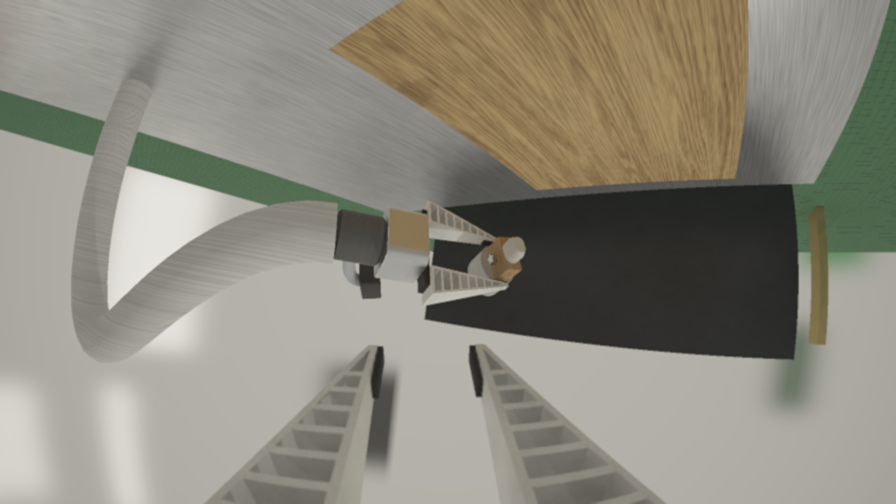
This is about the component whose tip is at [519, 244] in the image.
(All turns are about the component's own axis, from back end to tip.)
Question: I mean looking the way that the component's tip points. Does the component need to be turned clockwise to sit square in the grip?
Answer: no
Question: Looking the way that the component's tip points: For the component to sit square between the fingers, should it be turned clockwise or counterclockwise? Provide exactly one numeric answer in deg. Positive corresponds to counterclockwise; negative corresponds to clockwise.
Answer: 8
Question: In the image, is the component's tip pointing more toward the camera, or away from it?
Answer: toward
